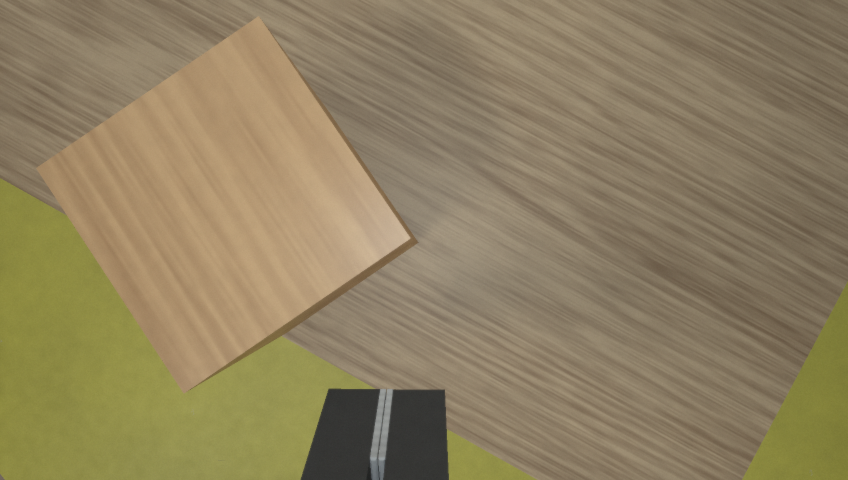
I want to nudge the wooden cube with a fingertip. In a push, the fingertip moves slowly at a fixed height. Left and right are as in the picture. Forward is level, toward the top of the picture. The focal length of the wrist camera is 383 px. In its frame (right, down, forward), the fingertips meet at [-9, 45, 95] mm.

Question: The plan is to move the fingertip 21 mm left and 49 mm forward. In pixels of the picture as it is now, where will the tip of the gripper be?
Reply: [304, 222]

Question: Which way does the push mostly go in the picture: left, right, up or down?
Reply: up

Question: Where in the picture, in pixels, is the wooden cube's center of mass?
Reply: [276, 214]

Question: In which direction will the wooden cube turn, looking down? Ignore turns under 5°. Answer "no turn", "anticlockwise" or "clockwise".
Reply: anticlockwise

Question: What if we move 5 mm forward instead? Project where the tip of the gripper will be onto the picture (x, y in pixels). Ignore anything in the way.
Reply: [388, 400]
